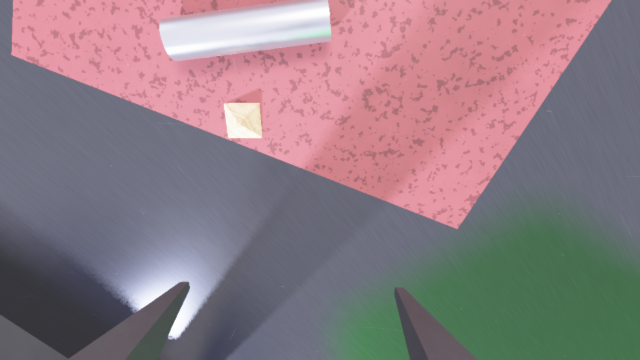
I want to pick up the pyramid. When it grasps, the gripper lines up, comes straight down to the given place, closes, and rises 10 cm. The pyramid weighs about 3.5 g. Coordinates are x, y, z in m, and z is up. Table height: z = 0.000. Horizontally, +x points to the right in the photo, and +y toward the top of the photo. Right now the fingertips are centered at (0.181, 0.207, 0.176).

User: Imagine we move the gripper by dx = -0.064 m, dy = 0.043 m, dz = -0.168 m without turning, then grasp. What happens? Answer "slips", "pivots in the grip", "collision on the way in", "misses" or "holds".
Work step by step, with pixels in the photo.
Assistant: Open fingertips: (188, 121) and (288, 124)
Their height above the table: 0.008 m
Way in: clear.
The fingers overlap it by 0.007 m from their tips.
They meet a corner or a slope.
That's too steep for friction to hold.
Answer: slips

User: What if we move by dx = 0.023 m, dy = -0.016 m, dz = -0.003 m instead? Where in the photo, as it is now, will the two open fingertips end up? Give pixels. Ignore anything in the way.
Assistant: (244, 308) and (437, 313)

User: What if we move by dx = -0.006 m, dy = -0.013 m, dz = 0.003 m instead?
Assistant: (177, 312) and (379, 318)

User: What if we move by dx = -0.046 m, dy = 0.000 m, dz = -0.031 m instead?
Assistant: (129, 244) and (298, 249)

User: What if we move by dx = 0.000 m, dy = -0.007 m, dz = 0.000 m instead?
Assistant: (192, 297) and (393, 302)

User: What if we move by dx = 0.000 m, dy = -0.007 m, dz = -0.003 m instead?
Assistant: (195, 291) and (391, 296)

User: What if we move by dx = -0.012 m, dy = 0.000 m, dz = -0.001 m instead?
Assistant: (163, 283) and (366, 288)

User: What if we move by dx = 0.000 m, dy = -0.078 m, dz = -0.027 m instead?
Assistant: (227, 354) and (373, 357)

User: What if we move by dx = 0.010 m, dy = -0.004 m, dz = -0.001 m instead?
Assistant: (214, 290) and (415, 296)
